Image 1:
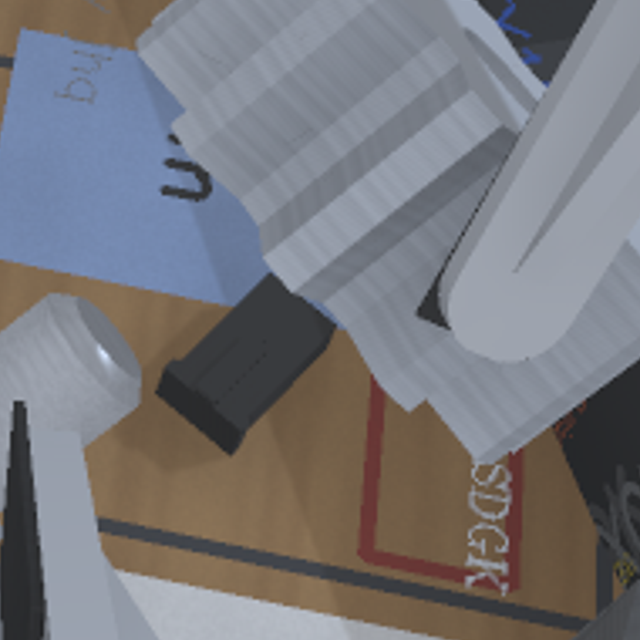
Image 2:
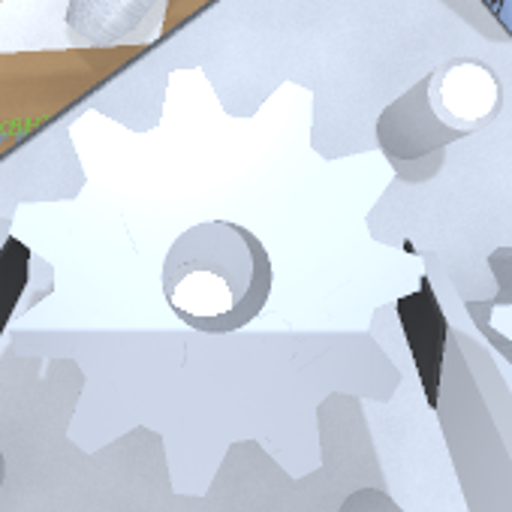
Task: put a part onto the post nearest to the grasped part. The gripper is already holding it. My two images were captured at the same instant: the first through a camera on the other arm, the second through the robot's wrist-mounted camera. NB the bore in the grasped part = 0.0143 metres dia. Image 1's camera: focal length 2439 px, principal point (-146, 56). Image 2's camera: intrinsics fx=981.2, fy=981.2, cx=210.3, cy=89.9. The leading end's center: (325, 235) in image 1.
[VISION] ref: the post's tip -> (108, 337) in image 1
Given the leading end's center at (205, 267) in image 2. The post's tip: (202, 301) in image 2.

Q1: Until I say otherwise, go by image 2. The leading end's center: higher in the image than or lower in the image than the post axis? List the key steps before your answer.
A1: Leading end at (205, 267), post at (202, 301)
Gap along the axis ≈ 22.6 mm
Pushed straight on, it lands at (202, 267)
Its miss has a component of 34.0 px toward the top of the picture
Scale that way ≈ 5.85 px/mm
Offset = 34.0 / 5.85 = 5.8 mm
Answer: Higher
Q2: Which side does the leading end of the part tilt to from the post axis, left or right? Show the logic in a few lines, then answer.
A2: Leading end at (205, 267)
20 mm back along its center line: (215, 274)
If it were straight, that would be at (209, 267)
The difference has a component of 5.7 px right
At about 7.57 px/mm, that's 5.7 / 7.57 = 0.8 mm
Its rear end leans asin(0.8 / 20) = 2° that way, so its leading end points left
Answer: Left
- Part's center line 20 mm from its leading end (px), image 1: (487, 105)
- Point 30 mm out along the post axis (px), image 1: (349, 150)
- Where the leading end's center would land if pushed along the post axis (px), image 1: (145, 373)
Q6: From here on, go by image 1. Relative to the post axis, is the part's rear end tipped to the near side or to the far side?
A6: Near side
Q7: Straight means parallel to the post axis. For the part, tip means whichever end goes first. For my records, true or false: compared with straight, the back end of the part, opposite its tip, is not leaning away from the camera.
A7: True
